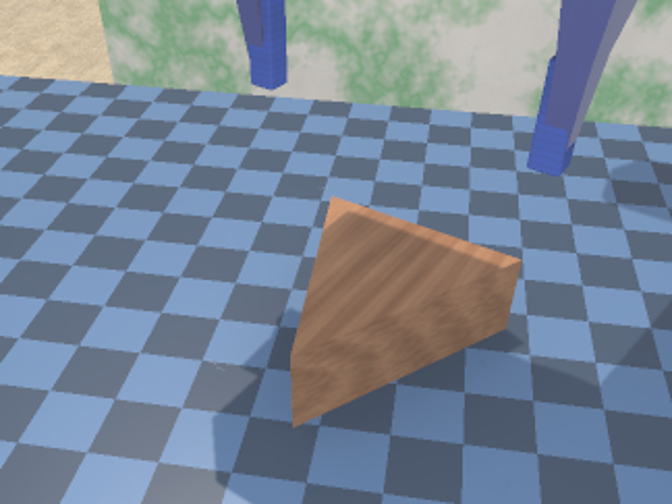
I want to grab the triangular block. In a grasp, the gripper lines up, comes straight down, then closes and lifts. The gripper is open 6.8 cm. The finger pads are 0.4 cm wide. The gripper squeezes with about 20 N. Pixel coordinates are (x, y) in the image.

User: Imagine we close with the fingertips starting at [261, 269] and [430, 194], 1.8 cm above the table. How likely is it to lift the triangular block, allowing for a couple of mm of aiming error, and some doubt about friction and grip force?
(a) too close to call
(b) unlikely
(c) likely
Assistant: a
